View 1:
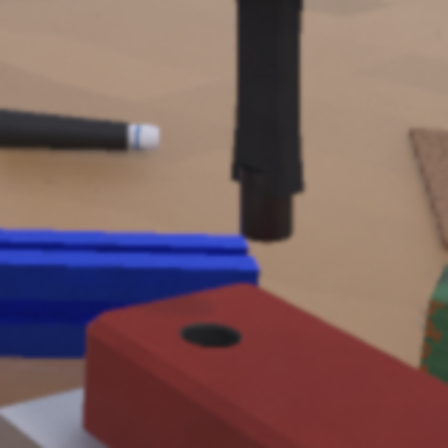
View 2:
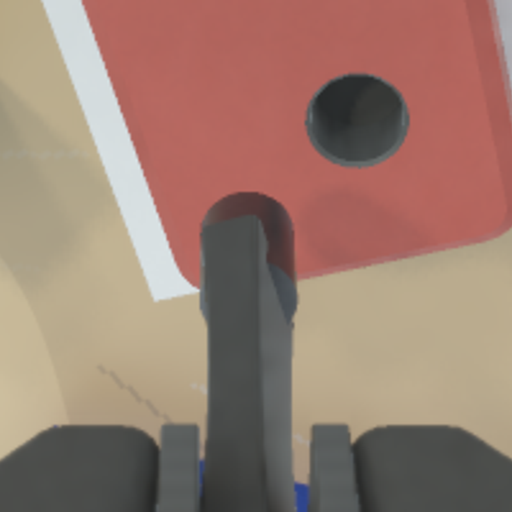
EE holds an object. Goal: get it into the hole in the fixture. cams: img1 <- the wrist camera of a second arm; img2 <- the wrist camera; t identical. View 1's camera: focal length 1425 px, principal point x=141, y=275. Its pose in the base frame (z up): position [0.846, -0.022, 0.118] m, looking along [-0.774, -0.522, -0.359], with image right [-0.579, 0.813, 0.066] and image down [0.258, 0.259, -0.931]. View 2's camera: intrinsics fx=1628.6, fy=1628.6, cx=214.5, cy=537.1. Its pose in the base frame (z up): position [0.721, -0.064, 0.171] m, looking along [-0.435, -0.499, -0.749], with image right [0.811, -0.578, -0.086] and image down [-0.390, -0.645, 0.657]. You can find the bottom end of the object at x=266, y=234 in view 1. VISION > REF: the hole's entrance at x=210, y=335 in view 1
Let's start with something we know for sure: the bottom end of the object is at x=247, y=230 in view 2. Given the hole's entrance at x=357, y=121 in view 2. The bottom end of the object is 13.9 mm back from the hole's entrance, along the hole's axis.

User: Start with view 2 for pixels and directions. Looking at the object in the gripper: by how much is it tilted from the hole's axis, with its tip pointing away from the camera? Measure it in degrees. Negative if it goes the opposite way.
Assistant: -1

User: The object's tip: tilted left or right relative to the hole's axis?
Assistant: Left

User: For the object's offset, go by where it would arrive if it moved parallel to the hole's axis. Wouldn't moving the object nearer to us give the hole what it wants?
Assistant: Yes
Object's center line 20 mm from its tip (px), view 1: x=267, y=100
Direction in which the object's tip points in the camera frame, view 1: [0.02, 0.93, 0.36]
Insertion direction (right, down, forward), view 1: [-0.07, 0.93, 0.36]
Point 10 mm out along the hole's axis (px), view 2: x=354, y=176
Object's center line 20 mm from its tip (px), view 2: x=250, y=373
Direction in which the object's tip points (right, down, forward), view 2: [0.00, -0.68, 0.74]
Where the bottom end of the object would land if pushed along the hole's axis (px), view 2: x=257, y=151
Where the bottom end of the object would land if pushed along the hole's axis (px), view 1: x=257, y=321
